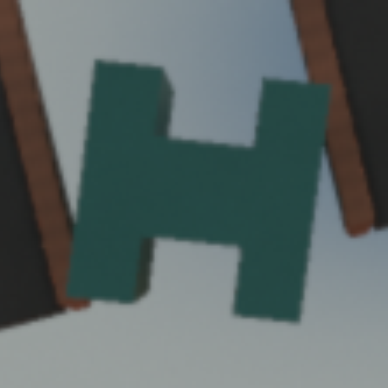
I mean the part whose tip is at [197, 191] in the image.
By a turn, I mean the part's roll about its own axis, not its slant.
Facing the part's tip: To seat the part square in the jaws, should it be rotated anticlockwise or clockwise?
Anticlockwise
